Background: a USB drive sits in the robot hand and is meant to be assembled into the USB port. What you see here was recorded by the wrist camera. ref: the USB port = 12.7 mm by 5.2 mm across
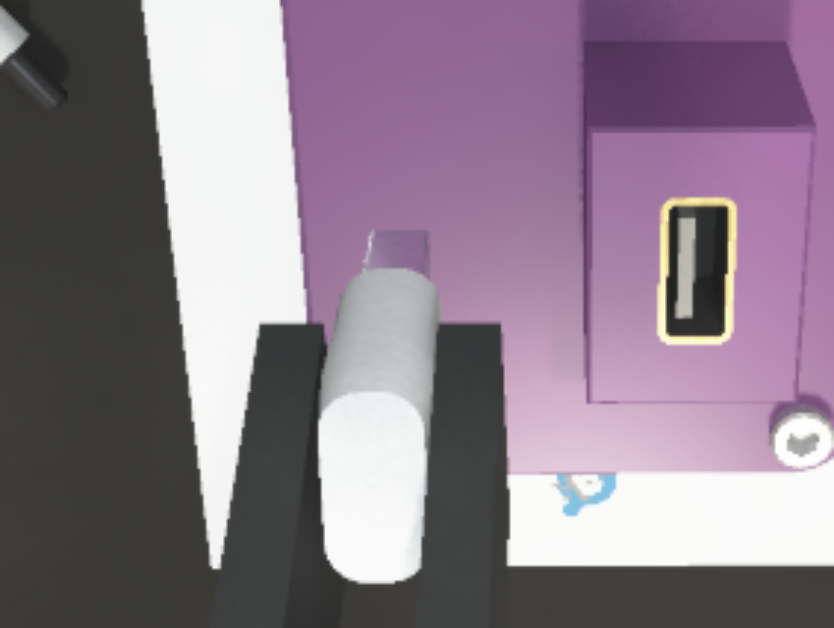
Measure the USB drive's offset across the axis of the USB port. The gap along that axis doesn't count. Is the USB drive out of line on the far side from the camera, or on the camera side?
On the camera side, 3.5 mm.
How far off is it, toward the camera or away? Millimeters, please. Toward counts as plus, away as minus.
+3.5 mm
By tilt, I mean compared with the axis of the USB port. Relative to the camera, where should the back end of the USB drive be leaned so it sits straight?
Away from the camera
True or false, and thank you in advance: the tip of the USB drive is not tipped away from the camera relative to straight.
False
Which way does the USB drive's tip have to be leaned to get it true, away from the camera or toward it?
Toward
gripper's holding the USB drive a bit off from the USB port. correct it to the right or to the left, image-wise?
to the right
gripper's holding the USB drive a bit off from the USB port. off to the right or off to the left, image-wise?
to the left
